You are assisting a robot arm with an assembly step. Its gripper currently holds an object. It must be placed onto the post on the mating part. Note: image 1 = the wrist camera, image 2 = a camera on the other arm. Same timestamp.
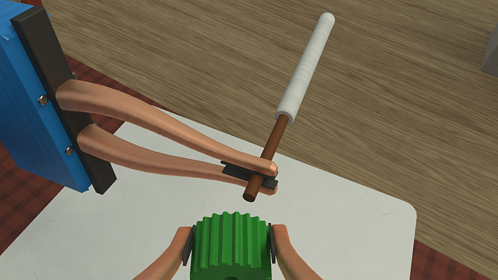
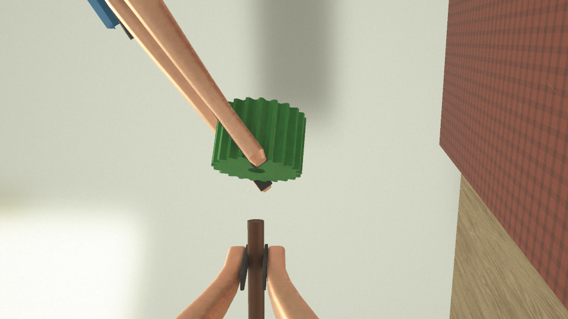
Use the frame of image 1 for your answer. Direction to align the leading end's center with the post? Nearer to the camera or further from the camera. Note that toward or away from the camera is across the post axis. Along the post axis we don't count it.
Nearer

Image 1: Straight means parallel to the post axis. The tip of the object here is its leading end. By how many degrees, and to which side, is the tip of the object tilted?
21.1° to the left

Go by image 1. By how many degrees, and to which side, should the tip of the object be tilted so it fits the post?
21.1° to the right
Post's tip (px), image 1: (248, 197)
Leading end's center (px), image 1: (231, 230)
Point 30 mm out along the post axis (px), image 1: (220, 262)
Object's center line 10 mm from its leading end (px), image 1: (231, 255)
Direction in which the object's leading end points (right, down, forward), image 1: [-0.02, -0.76, 0.65]
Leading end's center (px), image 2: (256, 170)
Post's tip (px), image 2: (255, 220)
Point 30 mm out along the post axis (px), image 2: (255, 127)
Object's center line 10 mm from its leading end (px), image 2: (259, 140)
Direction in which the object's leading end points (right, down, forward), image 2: [-0.09, 0.96, -0.28]
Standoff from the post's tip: 0.0163 m
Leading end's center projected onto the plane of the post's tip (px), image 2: (257, 221)
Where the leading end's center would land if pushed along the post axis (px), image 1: (246, 197)
